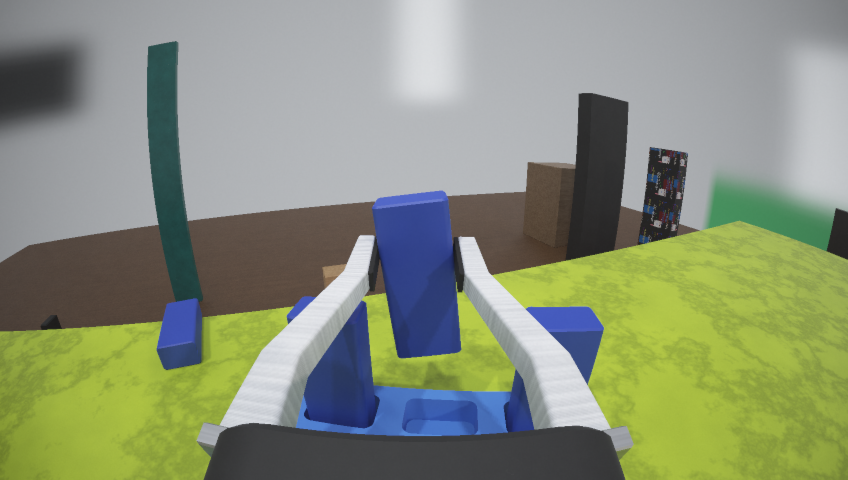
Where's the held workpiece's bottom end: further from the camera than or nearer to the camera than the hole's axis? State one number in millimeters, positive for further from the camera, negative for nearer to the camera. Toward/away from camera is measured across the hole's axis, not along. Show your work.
Tip at [428, 345], hole at [440, 416]
Gap along the axis ≈ 25.3 mm
Pushed straight in, it lands at [428, 384]
Its miss has a component of 31.3 px further from the camera
Scale that way ≈ 1.38 px/mm
Offset = 31.3 / 1.38 = 22.7 mm
Answer: +22.7
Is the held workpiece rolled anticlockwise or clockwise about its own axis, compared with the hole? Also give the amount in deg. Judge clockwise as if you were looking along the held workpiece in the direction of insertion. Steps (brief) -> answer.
Across its tip, its midline runs from [399, 348] to [458, 342]
Matched to the hole, that would run from [400, 346] to [458, 343]
So it's rolled about 6° anticlockwise
Answer: 6° anticlockwise
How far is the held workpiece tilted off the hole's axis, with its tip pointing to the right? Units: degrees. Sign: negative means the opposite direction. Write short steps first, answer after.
Tip at [428, 345]
50 mm back along its center line: [416, 246]
If it were straight, that would be at [430, 245]
The difference has a component of 13.9 px to the left
At about 2.4 px/mm, that's 13.9 / 2.4 = 5.8 mm
Its top leans asin(5.8 / 50) = 7° that way, so its tip points to the right
Answer: +7
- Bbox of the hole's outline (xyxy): [400, 397, 478, 436]
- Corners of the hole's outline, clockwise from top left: [407, 397], [476, 400], [478, 436], [400, 432]
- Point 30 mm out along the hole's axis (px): [442, 367]
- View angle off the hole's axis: 44°
